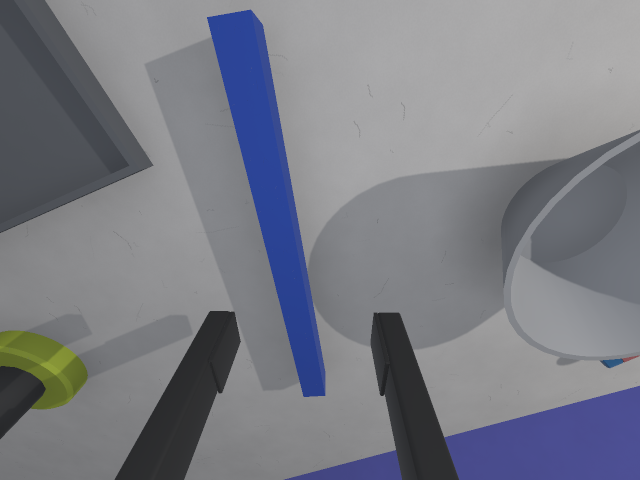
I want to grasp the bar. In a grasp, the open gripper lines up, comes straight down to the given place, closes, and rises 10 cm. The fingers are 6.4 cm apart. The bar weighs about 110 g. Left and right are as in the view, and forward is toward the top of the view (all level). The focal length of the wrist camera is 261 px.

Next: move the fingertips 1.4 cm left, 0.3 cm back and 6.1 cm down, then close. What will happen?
It's held firmly, and lifts cleanly.

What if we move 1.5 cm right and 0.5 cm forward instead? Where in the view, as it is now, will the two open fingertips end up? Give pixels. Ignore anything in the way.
(268, 319) and (404, 320)

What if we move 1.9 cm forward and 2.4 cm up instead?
(211, 338) and (388, 340)
